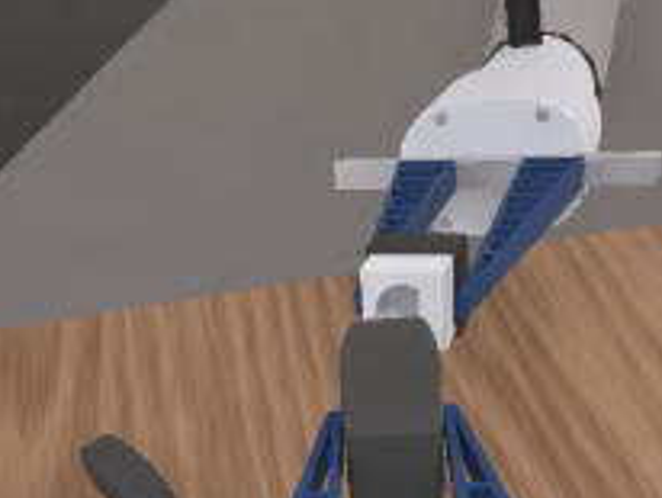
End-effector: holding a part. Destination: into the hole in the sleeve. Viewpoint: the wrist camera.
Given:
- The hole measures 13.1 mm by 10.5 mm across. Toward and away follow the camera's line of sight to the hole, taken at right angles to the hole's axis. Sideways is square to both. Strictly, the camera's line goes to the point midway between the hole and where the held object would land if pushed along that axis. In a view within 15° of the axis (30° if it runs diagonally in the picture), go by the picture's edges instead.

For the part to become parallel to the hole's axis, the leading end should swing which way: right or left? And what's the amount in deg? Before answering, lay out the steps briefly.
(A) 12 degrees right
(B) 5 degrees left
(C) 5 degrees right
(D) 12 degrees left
Leading end at [387, 335]
50 mm back along its center line: [393, 441]
If it were straight, that would be at [326, 443]
The difference has a component of 56.8 px right
At about 5.64 px/mm, that's 56.8 / 5.64 = 10.1 mm
Its tail end leans asin(10.1 / 50) = 12° that way, so its leading end points left
Answer: A

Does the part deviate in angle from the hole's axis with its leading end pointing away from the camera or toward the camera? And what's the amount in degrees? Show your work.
Leading end at [387, 335]
50 mm back along its center line: [393, 441]
If it were straight, that would be at [326, 443]
The difference has a component of 31.1 px toward the camera
At about 4.79 px/mm, that's 31.1 / 4.79 = 6.5 mm
Its tail end leans asin(6.5 / 50) = 7° that way, so its leading end points away from the camera
Answer: away, 7 degrees

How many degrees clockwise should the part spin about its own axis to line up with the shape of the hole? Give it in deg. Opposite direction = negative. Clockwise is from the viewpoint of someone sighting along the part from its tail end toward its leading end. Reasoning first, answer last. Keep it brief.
Across its leading end, its midline runs from [367, 337] to [408, 334]
Matched to the hole, that would run from [367, 337] to [408, 334]
So it's rolled about 0°
Answer: 0

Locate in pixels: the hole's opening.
[403, 311]

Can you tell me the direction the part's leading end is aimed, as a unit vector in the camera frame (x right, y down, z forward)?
[0.05, -0.50, 0.86]

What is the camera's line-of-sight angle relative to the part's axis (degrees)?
22 degrees

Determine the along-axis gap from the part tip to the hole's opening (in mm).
15.4 mm

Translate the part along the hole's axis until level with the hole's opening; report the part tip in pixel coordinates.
[402, 310]
